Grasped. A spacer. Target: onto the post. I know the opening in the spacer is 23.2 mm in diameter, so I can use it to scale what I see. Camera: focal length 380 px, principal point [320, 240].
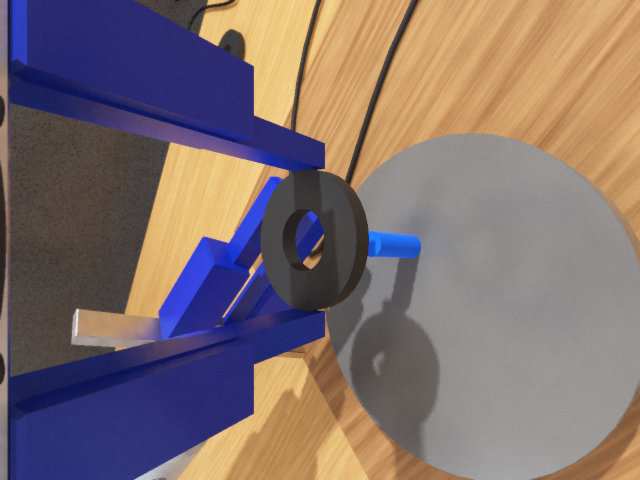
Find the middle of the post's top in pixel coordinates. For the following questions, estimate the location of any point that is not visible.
[371, 243]
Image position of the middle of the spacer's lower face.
[315, 239]
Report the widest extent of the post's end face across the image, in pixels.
26
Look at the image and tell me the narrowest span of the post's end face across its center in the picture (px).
19
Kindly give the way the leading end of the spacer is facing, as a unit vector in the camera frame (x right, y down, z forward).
[0.71, 0.00, 0.70]
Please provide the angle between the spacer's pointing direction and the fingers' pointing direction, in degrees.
12
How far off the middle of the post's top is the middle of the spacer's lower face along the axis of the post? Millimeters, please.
34.2 mm
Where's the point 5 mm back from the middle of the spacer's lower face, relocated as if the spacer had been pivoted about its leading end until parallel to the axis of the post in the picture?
[305, 239]
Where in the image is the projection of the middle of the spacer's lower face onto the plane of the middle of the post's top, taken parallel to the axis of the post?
[373, 243]
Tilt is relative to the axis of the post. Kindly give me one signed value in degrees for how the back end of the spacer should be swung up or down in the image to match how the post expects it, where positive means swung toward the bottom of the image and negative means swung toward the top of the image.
-3°
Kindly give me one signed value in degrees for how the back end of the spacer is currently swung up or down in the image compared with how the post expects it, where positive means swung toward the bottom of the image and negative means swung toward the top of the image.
+3°
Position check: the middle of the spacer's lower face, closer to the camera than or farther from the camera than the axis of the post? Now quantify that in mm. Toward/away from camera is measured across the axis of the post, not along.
1.4 mm closer
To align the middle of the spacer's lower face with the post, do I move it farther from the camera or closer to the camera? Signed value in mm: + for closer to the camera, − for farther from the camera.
-1.4
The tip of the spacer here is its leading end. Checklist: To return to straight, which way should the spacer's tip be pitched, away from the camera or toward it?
The tip should be pitched 3° toward the camera.
